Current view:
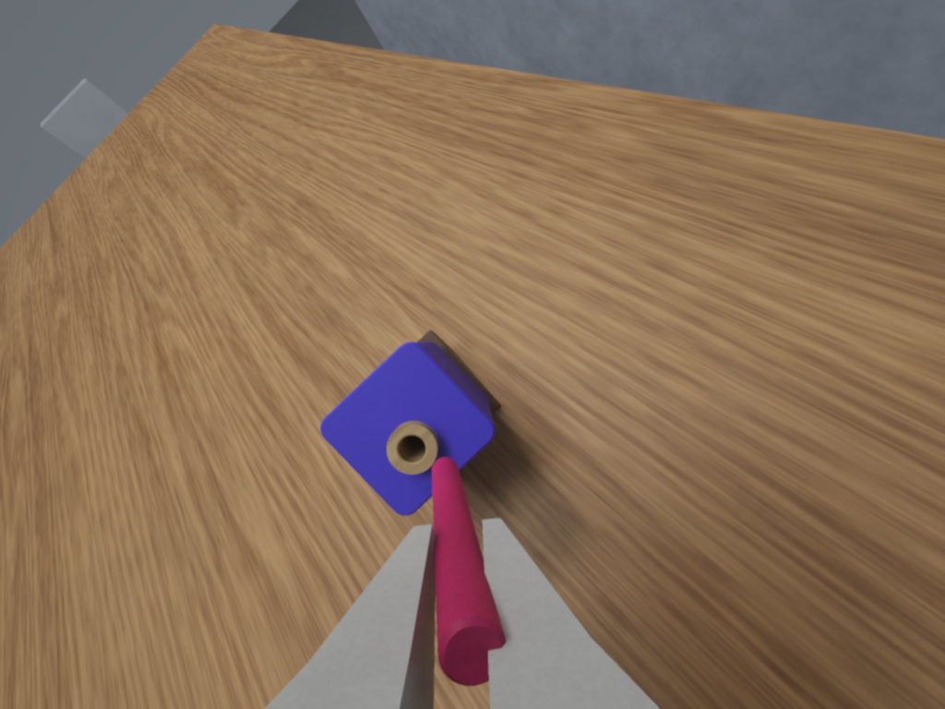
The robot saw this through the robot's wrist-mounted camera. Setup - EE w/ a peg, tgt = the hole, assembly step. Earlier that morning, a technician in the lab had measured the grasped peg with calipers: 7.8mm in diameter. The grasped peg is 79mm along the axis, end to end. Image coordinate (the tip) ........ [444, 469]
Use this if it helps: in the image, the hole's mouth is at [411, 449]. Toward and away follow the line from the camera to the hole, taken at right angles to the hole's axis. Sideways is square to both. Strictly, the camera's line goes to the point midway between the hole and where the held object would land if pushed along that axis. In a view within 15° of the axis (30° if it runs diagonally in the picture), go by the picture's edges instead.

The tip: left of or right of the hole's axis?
right
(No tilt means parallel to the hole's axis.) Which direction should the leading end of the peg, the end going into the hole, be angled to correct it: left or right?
right
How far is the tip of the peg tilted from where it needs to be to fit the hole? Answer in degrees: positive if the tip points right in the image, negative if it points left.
-4.6°
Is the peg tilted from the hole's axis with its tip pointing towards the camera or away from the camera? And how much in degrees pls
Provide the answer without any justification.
4.7 degrees away
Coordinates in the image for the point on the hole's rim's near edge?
[416, 436]
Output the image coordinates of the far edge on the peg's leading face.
[441, 480]
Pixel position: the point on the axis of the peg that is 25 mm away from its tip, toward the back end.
[449, 496]
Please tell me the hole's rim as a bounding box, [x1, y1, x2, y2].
[398, 435, 425, 462]
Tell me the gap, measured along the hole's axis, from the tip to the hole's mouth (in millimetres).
11.4
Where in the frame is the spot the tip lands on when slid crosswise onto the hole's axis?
[406, 459]
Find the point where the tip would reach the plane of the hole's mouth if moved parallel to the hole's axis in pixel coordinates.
[447, 458]
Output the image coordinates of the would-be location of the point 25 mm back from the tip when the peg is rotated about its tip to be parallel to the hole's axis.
[438, 502]
